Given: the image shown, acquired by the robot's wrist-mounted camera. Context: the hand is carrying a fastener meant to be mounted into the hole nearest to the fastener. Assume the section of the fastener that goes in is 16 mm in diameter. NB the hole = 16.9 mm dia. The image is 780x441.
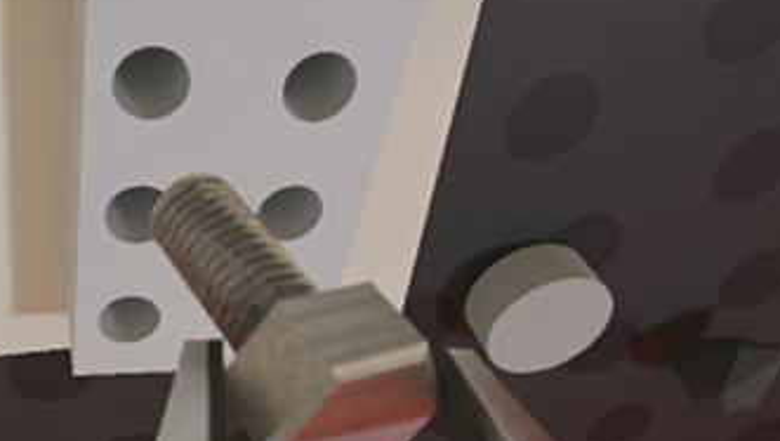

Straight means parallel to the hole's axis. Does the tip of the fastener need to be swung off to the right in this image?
Yes.
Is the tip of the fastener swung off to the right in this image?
No.
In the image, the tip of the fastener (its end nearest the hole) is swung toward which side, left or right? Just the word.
left
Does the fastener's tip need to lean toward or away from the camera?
It needs to lean away from the camera.
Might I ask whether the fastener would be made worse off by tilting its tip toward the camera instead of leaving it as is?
Yes
